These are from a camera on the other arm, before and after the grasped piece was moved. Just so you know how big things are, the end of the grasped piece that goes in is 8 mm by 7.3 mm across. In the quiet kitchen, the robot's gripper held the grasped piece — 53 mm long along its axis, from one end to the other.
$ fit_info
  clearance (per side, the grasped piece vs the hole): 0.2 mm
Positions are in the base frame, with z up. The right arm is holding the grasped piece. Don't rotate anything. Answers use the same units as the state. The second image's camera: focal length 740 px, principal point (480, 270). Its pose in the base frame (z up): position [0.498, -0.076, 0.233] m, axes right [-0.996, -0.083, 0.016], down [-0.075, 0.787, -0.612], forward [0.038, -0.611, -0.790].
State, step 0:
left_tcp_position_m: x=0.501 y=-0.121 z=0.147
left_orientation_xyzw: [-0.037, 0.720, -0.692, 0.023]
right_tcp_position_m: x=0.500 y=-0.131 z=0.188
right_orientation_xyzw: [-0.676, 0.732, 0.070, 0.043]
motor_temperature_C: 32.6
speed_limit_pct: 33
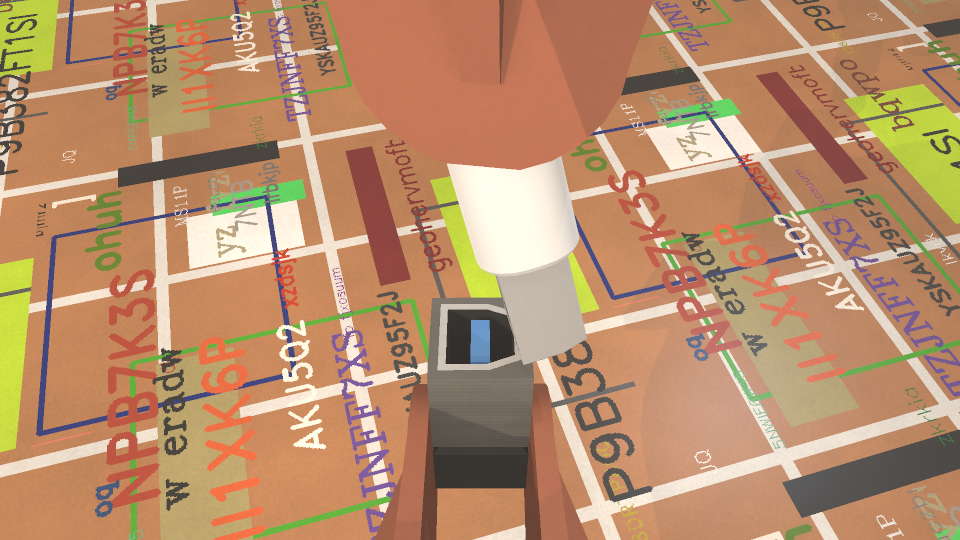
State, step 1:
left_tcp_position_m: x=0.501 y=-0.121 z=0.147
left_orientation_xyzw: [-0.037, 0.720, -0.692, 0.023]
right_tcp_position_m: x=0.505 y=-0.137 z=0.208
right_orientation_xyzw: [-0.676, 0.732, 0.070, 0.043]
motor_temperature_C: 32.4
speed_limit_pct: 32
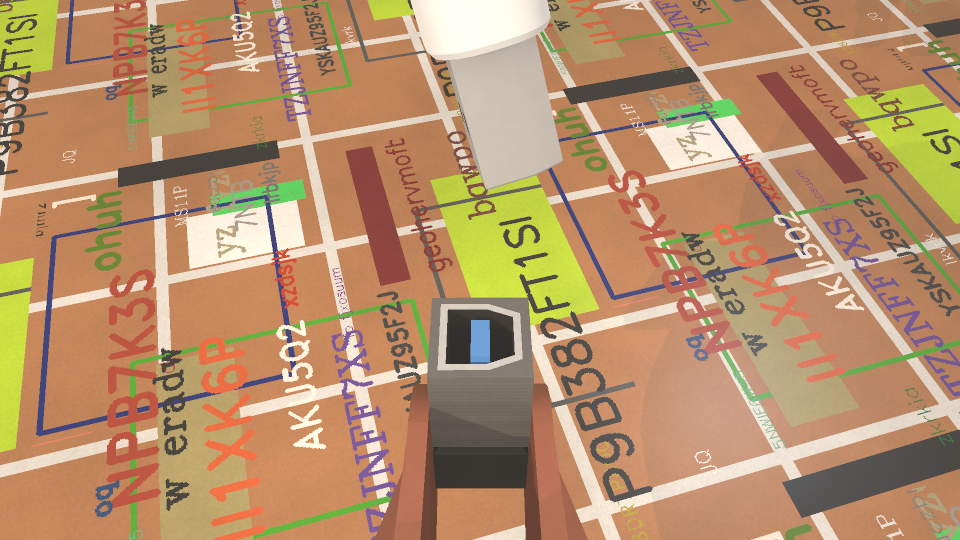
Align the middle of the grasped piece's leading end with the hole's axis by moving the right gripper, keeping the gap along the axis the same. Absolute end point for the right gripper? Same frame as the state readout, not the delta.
x=0.509 y=-0.137 z=0.208
